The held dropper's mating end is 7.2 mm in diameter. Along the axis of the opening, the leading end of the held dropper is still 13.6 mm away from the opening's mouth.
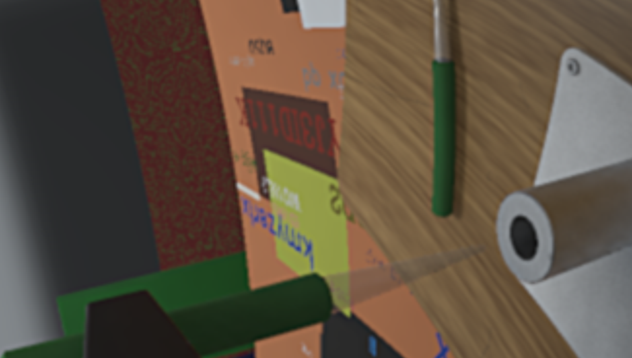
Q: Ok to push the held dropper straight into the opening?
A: Yes. It's lined up and straight, so guide it straight in.
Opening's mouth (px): [523, 238]
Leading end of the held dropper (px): [484, 247]
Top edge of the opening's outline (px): [517, 215]
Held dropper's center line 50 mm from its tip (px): [289, 305]
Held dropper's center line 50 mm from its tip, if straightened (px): [288, 304]
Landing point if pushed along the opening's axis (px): [524, 234]
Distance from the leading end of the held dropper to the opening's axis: 1.0 mm
